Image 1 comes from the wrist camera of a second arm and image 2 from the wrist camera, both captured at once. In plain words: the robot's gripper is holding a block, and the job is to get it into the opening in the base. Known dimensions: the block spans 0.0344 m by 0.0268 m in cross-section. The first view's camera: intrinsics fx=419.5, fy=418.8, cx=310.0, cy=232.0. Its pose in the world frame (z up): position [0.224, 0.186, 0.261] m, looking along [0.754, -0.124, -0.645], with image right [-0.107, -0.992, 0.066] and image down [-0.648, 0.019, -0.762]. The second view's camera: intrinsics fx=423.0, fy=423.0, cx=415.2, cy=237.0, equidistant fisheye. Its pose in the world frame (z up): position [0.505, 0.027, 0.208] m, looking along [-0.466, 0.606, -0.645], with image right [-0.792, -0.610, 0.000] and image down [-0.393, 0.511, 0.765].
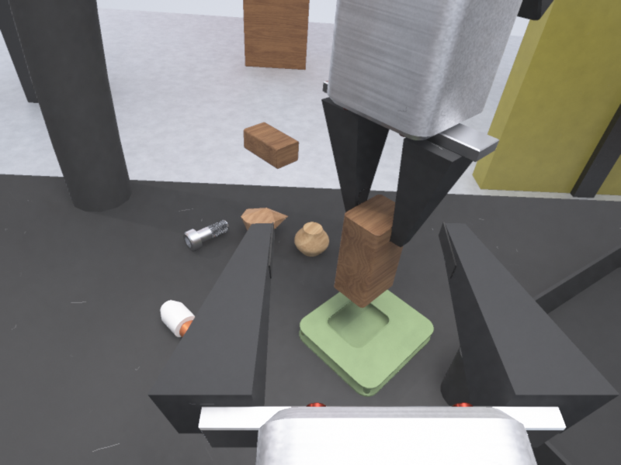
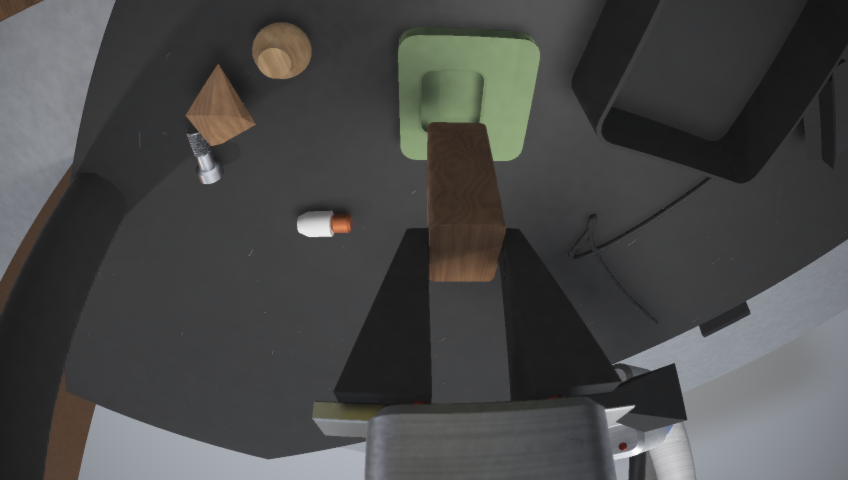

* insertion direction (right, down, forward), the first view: [-0.07, 0.76, 0.64]
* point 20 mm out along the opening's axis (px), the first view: [362, 302]
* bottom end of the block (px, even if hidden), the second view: [455, 151]
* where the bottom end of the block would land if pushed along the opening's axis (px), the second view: [450, 108]
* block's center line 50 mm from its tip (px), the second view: [462, 231]
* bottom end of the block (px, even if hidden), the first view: [363, 285]
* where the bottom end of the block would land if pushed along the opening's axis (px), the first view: [355, 320]
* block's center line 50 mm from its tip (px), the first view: [375, 229]
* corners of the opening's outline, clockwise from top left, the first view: [324, 320], [360, 293], [392, 318], [357, 349]
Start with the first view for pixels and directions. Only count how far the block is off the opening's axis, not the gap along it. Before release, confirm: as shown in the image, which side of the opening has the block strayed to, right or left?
Left
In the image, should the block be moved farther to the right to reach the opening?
Yes
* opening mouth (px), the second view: [451, 104]
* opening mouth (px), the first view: [358, 319]
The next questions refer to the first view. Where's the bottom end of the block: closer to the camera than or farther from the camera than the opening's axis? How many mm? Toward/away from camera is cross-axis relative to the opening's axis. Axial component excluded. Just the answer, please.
closer, 1.6 mm
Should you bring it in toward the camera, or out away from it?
Out away from it
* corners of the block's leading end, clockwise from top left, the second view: [428, 122], [485, 123], [478, 178], [427, 177]
